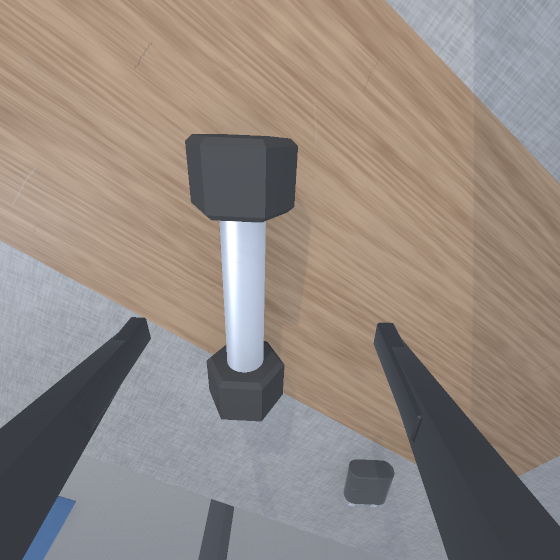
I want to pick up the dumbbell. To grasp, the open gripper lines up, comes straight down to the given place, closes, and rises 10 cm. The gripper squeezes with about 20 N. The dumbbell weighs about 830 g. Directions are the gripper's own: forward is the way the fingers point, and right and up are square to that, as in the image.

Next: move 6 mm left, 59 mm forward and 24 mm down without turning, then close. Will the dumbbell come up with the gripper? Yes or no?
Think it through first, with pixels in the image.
Open fingertips: (188, 300) and (334, 303)
Their height above the table: 20 mm
Way in: clear.
The fingers overlap it by 15 mm from their tips.
Width at the pads: 23 mm
Once gripped, the pads press on it head-on.
Weight: about 830 g
Center of mass: (244, 294), 7 mm horizontally from the middle of where it's gripped
The pads can hold that.
Answer: Yes

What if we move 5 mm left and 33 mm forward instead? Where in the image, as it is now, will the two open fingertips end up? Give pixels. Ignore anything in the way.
(166, 288) and (346, 291)
